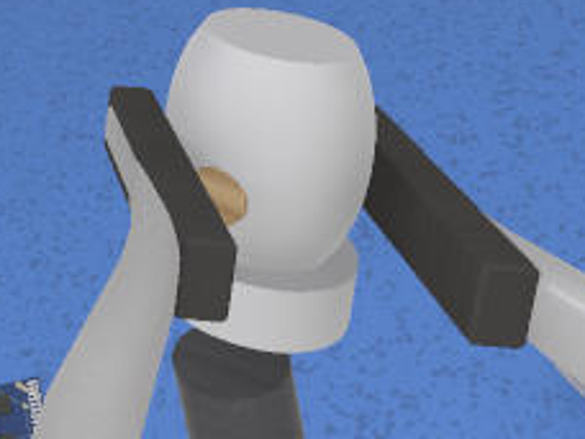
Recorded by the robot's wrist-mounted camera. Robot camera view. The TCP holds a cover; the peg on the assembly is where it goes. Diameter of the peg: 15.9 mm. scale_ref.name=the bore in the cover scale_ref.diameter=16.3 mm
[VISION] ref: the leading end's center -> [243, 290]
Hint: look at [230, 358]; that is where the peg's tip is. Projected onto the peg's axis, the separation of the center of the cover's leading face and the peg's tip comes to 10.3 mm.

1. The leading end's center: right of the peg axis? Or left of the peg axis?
Right
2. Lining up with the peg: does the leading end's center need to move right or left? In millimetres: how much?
Left, 3.6 mm
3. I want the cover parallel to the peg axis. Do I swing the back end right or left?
Left
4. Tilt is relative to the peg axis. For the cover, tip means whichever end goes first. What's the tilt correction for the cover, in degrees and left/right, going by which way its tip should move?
16.3° right
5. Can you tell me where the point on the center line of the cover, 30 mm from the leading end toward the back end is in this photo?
[271, 92]
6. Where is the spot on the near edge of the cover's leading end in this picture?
[258, 351]
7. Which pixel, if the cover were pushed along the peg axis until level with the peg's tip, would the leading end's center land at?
[255, 353]
